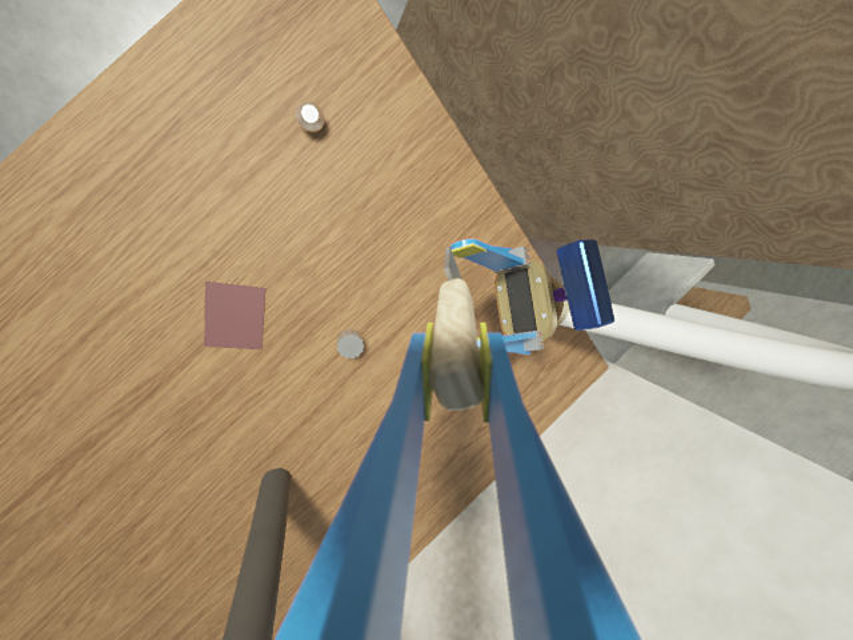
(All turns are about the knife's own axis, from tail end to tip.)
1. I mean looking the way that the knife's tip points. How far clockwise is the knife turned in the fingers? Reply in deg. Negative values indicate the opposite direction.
-19
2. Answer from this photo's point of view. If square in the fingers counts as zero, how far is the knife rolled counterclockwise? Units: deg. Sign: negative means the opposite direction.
+19
